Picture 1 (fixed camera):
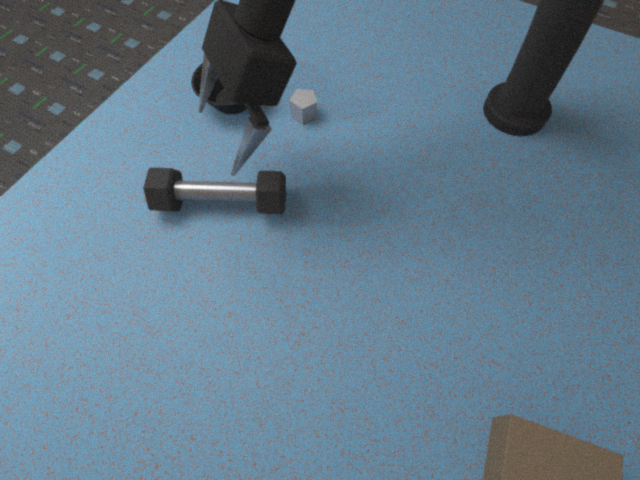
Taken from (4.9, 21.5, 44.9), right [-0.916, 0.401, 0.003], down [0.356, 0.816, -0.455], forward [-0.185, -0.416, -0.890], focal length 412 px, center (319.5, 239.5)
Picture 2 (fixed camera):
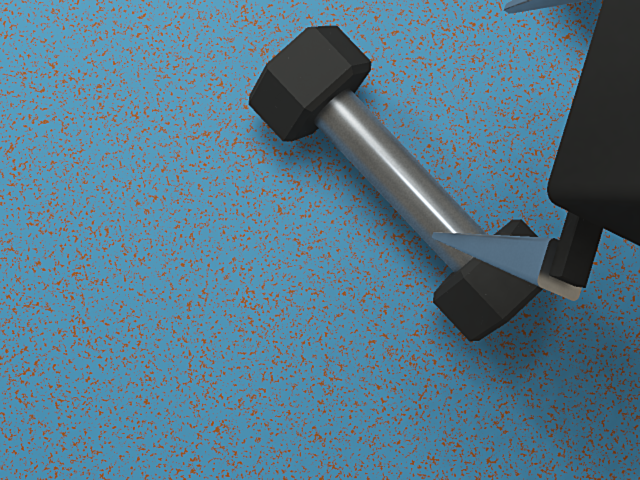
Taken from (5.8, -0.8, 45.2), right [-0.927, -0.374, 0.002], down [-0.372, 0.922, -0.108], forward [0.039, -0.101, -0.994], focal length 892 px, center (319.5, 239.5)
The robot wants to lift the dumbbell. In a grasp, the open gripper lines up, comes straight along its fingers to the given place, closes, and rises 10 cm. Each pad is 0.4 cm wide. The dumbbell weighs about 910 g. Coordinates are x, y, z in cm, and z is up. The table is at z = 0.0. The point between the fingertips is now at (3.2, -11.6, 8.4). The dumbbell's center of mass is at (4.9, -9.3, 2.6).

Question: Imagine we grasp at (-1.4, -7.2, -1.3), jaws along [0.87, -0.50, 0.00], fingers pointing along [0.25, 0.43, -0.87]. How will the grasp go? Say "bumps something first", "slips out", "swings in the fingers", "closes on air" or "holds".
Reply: bumps something first
